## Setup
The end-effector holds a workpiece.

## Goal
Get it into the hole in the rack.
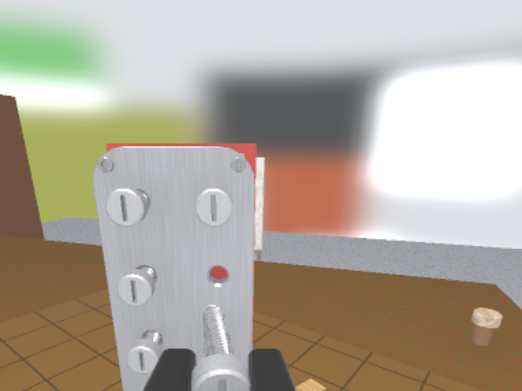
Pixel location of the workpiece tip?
(213, 313)
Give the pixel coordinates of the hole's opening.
(218, 276)
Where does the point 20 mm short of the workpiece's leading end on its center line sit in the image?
(217, 351)
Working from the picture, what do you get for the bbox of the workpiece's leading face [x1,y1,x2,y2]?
[202, 304, 223, 322]
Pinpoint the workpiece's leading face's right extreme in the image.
(223, 314)
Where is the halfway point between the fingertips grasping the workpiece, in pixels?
(222, 365)
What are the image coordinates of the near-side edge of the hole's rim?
(219, 267)
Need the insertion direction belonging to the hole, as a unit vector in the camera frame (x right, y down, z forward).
[0.00, -0.36, 0.93]
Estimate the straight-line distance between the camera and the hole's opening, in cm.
12.4 cm
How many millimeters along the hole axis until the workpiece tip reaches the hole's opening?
30.8 mm
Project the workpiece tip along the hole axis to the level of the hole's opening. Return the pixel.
(218, 276)
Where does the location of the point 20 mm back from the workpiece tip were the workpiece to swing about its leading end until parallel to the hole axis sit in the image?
(207, 352)
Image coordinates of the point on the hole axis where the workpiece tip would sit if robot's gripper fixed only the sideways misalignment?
(212, 313)
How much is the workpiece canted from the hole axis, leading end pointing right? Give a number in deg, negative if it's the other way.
-6
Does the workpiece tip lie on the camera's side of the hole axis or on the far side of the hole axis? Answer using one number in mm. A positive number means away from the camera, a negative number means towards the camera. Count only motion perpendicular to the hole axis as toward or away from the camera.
0.0
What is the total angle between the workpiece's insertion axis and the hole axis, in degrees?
6
